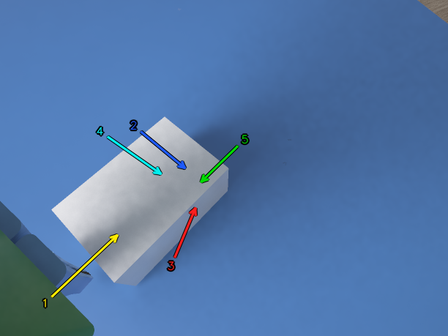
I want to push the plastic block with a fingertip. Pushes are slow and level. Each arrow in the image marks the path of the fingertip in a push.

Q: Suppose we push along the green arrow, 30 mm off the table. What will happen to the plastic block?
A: It slides, and turns clockwise by about 10° (seen from above).
